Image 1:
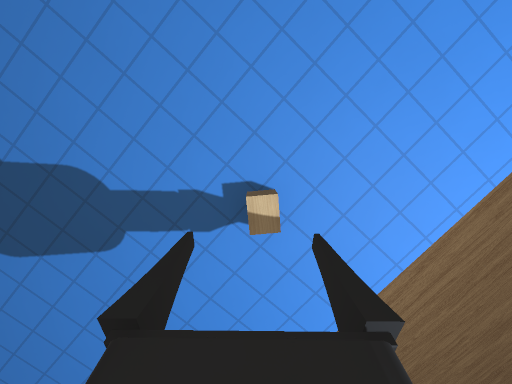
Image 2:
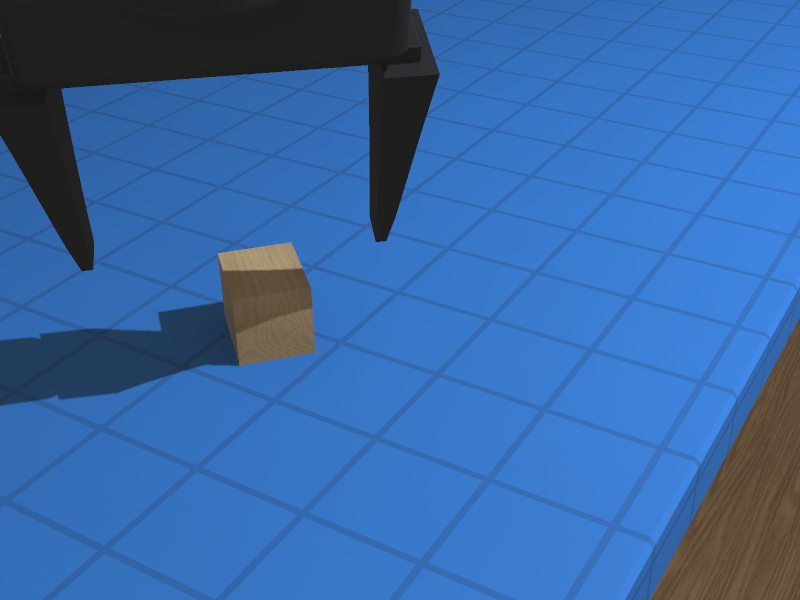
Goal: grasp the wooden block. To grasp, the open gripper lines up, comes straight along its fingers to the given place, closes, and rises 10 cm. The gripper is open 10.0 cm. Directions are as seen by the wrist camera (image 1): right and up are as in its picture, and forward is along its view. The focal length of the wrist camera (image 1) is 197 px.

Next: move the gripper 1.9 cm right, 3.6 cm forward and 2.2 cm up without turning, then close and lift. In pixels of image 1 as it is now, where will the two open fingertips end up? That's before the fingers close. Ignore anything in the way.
[223, 208] and [321, 210]

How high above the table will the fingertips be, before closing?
1.2 cm

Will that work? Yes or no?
Yes

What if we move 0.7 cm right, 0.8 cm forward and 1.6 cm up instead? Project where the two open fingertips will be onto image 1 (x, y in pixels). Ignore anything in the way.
[204, 218] and [317, 219]

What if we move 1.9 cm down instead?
[193, 261] and [312, 263]

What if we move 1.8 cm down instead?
[193, 259] and [312, 261]
